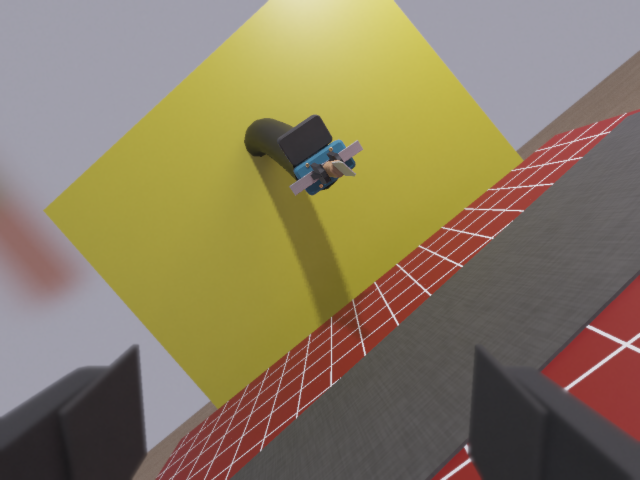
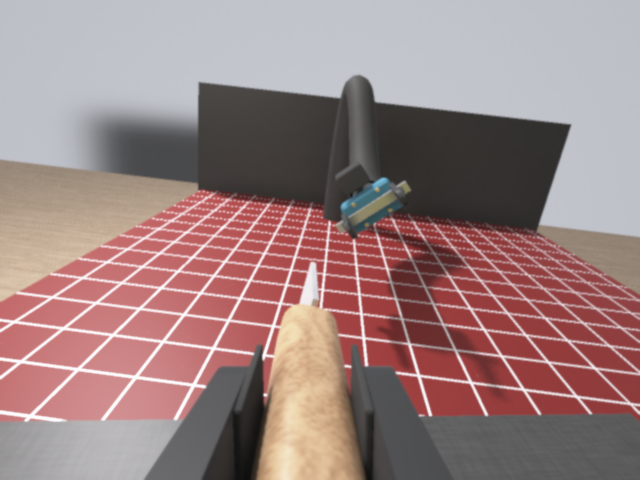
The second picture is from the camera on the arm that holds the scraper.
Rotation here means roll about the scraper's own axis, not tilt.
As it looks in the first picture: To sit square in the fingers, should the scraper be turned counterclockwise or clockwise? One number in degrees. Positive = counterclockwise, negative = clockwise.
-15.4
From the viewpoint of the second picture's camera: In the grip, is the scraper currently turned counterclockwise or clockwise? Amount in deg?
clockwise, 15.4 degrees
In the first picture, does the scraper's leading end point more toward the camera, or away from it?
toward
